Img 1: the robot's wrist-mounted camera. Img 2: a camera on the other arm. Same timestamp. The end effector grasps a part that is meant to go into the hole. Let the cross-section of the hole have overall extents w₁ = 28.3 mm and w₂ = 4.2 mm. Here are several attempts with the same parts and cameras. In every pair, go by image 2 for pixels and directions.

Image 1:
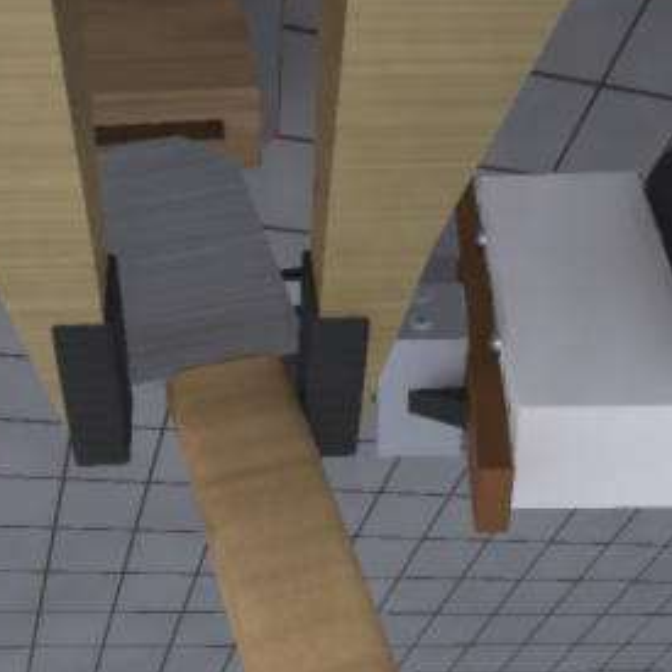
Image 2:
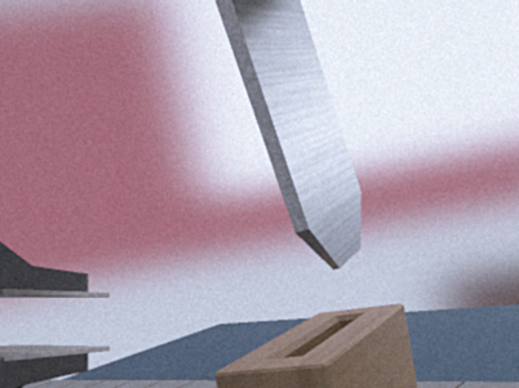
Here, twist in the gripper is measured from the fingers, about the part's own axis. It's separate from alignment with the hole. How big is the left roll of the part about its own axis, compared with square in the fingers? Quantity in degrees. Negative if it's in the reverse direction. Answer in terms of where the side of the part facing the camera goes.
1
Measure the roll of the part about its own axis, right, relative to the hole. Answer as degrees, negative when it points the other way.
0
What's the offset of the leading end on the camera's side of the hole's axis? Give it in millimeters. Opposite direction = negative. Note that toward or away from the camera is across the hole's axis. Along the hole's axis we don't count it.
2.2
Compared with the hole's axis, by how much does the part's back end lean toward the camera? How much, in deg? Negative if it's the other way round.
6
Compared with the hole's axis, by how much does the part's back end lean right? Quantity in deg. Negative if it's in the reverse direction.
-8
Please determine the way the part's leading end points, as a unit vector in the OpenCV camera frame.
[0.32, 0.92, 0.23]

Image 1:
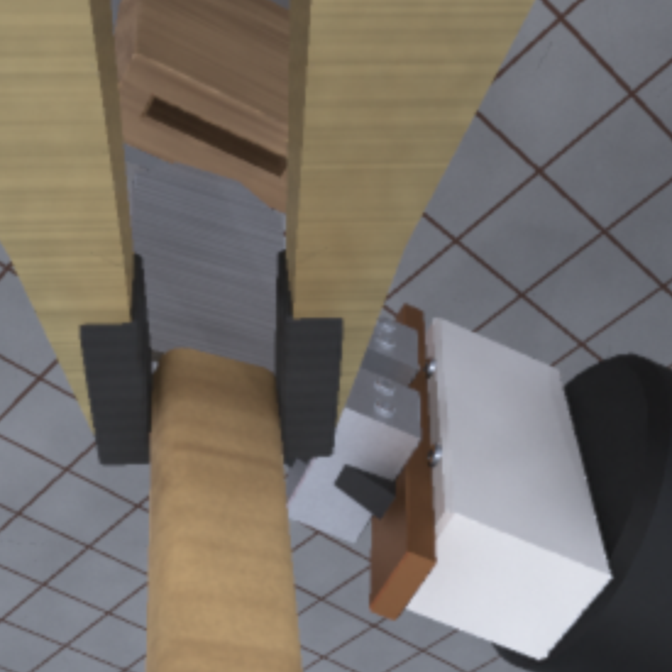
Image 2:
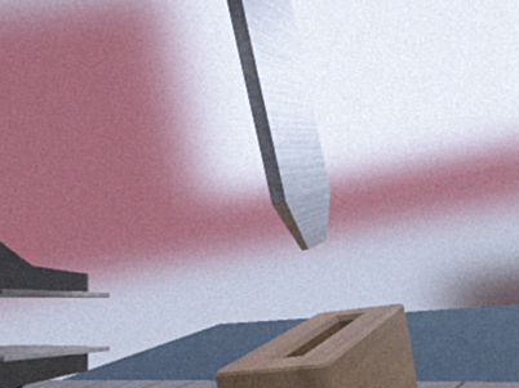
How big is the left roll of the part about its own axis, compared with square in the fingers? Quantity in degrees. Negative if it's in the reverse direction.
21
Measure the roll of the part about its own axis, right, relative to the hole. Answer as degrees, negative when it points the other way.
6
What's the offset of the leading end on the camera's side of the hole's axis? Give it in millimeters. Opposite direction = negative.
-2.2
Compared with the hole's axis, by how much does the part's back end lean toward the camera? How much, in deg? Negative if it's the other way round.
2
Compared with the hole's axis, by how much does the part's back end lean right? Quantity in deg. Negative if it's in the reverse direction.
-2
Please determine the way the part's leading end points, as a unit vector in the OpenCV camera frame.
[0.21, 0.96, 0.18]

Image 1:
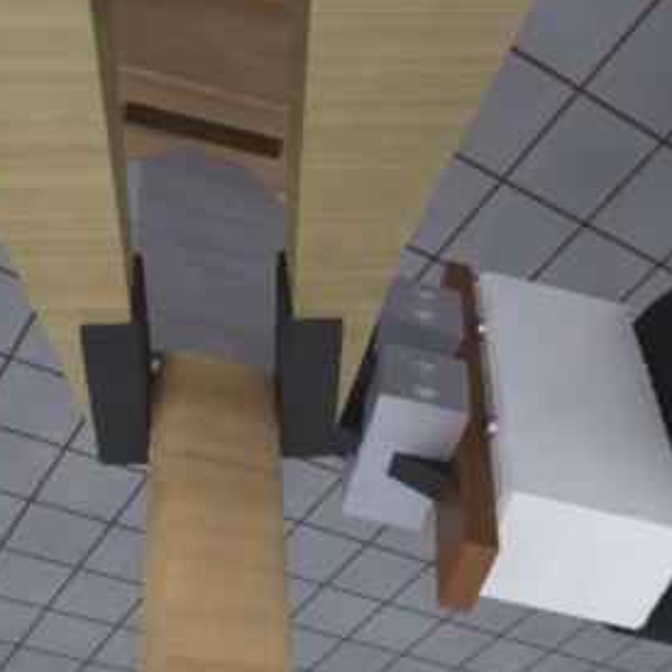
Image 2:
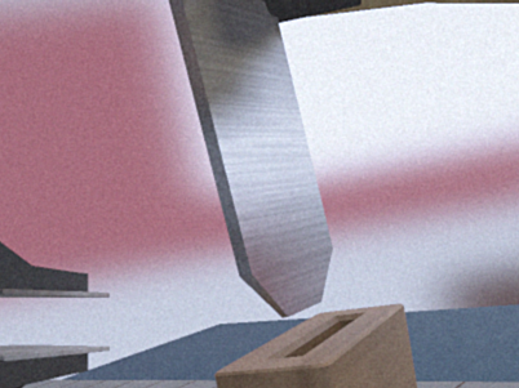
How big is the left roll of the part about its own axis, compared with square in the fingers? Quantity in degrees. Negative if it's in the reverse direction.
22
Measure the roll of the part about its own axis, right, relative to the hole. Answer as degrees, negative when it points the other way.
-6
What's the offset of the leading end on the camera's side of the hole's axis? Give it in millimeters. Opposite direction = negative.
1.2
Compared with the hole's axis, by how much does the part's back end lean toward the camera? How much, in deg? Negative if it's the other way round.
-2
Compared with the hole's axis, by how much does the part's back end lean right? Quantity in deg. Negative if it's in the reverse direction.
-3
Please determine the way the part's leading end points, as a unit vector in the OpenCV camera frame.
[0.24, 0.96, 0.11]

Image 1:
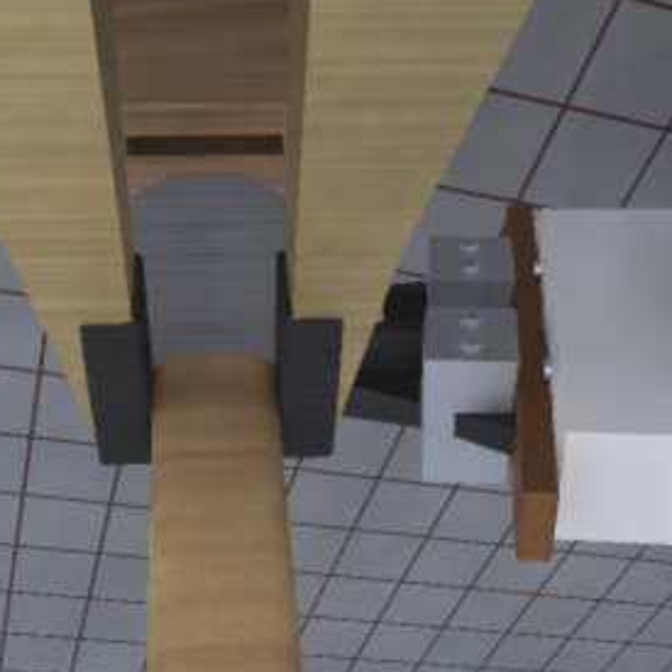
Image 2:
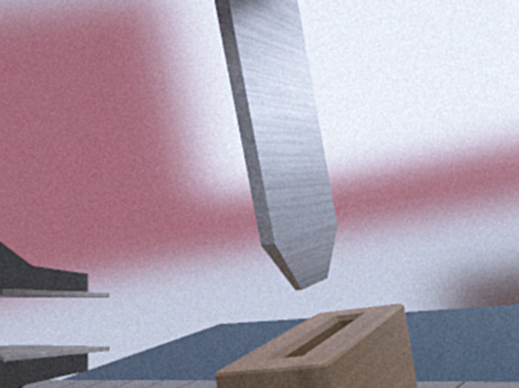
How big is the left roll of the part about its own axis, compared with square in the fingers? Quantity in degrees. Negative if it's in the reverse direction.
0
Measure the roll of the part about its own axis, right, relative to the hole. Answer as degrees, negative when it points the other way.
0
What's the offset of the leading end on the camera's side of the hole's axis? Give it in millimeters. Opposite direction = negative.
0.0
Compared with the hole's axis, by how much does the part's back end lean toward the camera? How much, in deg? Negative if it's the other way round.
0
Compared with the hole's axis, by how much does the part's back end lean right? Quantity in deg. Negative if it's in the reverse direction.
0
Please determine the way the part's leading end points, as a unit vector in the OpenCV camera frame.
[0.18, 0.97, 0.14]

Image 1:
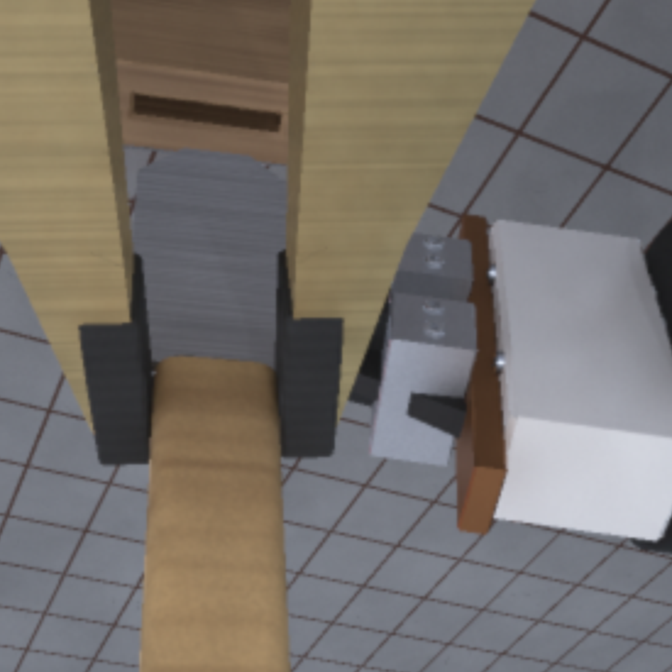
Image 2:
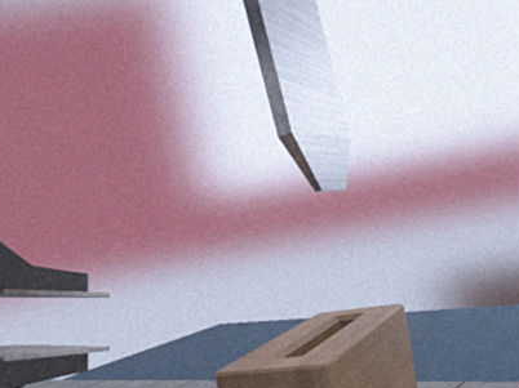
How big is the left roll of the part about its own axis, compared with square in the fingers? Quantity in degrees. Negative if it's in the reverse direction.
8
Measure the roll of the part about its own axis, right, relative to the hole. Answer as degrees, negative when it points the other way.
1
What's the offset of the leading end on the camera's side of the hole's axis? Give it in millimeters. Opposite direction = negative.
2.3
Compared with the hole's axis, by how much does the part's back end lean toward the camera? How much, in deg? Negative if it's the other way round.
-3
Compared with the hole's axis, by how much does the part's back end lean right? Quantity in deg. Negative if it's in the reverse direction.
-4
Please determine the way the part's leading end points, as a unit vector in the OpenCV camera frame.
[0.25, 0.96, 0.09]
